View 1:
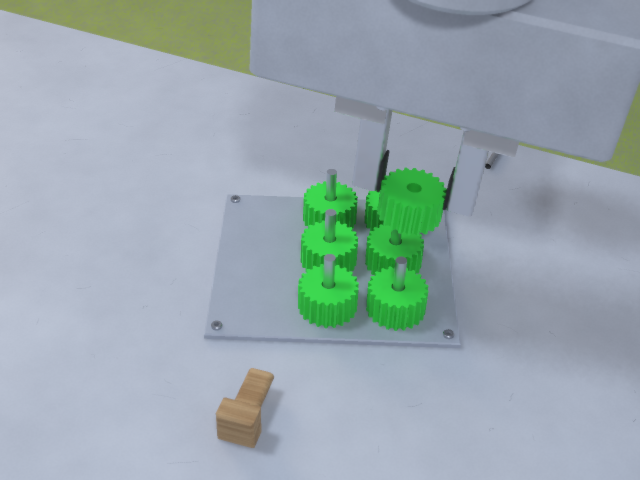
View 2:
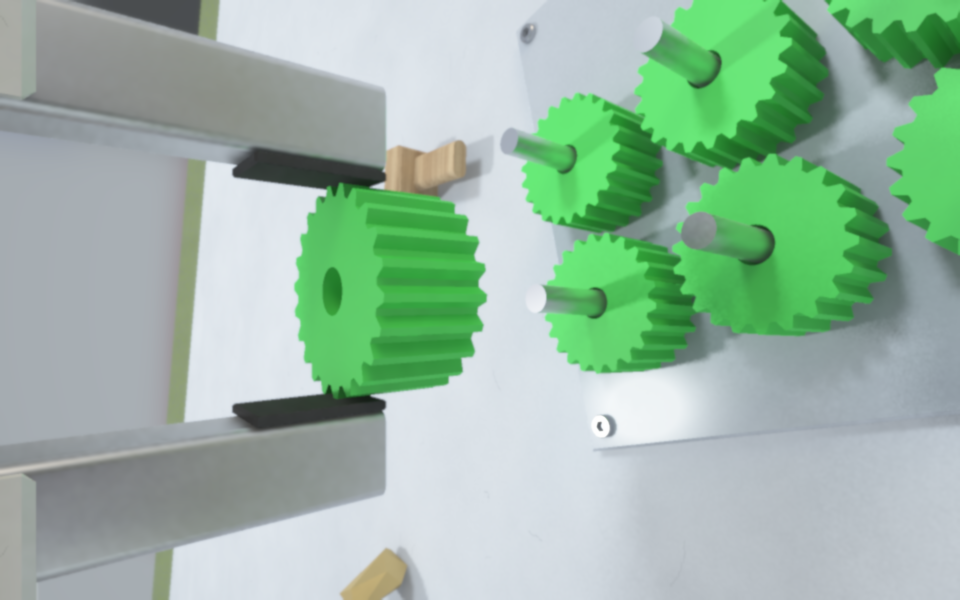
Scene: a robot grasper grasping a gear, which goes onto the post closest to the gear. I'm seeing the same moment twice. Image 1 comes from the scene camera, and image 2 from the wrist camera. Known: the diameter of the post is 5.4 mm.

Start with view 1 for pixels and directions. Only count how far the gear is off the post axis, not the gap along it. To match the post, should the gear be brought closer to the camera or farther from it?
Closer

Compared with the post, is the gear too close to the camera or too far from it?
Too far

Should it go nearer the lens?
Yes

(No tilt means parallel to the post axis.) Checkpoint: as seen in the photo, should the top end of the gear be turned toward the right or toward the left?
left

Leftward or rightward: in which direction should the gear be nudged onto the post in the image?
Leftward

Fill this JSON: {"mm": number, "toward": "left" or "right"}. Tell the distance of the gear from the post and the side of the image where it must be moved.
{"mm": 1.0, "toward": "left"}
